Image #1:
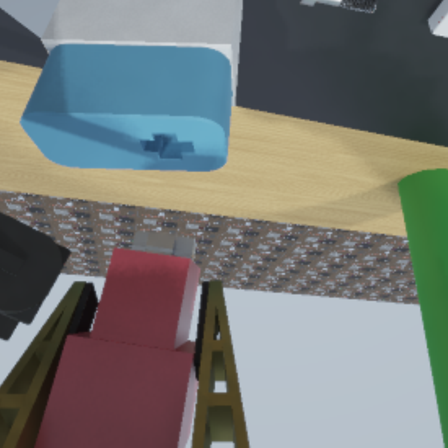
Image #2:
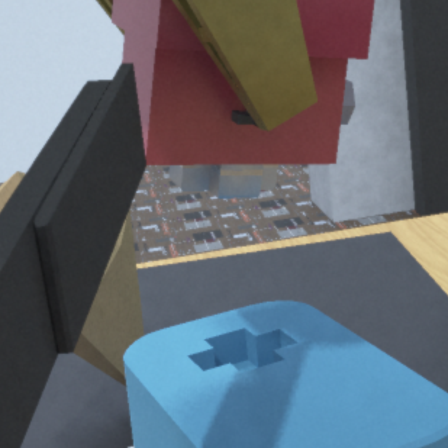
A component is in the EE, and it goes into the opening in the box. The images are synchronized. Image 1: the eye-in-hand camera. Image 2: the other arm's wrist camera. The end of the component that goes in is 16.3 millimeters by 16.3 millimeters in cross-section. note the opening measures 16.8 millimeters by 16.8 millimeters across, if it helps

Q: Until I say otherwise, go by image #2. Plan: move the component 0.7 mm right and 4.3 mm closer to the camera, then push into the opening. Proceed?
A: Not yet. Swing the component's tail end 11° left, pivoting on its tip. Twist it 2° counterclockwise, as seen from its tail end. Then make that move, and guide it straight in.
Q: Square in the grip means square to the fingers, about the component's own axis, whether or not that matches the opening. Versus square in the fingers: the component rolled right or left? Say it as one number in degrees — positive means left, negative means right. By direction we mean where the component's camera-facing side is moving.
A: 2
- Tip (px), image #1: (167, 236)
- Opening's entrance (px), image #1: (167, 146)
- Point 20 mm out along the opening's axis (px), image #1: (156, 208)
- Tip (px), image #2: (222, 184)
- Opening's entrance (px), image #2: (243, 349)
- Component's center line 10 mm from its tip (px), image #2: (228, 126)
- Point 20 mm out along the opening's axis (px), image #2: (231, 233)
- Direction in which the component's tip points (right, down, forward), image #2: [-0.12, 0.98, 0.14]
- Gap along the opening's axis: 27.3 mm
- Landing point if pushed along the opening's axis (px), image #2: (238, 339)
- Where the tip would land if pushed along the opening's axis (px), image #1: (181, 148)
